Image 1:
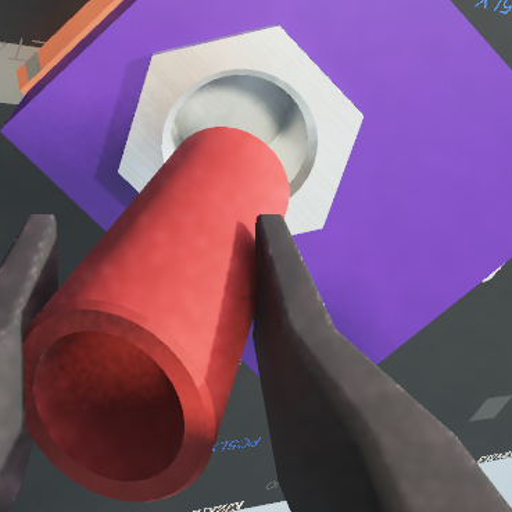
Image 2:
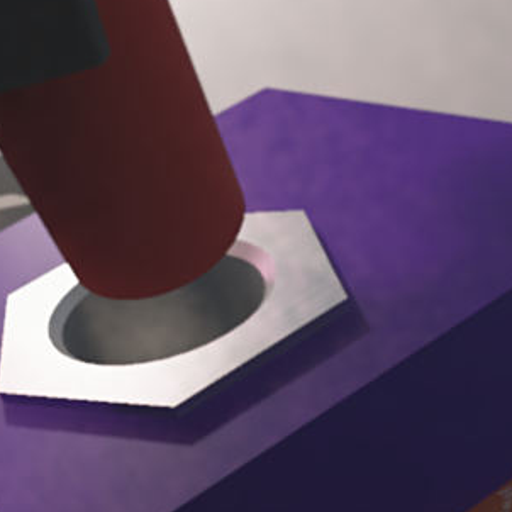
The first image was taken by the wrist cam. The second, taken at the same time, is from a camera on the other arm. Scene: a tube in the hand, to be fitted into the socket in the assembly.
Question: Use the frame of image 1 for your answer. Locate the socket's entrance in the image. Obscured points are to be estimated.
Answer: [239, 144]

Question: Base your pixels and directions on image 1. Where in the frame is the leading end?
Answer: [226, 186]

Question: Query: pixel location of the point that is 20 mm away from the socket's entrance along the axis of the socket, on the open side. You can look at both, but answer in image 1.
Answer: [249, 184]

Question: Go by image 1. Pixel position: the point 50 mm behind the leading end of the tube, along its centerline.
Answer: [143, 339]

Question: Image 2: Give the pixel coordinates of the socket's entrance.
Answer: [157, 296]

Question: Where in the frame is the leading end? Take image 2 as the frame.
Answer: [153, 228]

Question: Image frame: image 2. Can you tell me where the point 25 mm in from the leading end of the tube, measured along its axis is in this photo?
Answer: [85, 89]

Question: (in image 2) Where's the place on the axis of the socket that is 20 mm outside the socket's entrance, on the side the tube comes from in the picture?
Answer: [119, 178]

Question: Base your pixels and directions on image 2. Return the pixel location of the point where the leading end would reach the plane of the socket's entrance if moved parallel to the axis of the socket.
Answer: [178, 307]

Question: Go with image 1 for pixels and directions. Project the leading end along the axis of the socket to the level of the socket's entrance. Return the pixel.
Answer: [222, 160]

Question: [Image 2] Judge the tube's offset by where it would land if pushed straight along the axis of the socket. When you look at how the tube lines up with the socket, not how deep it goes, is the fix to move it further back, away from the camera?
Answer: Yes

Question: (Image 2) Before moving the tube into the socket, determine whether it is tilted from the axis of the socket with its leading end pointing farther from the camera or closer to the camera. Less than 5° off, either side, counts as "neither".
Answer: farther

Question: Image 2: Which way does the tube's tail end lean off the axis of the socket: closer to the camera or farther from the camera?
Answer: closer

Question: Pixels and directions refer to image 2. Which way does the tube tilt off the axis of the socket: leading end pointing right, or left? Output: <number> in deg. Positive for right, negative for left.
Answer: +7

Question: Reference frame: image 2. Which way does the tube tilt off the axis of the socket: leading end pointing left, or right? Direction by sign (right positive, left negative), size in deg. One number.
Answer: +7
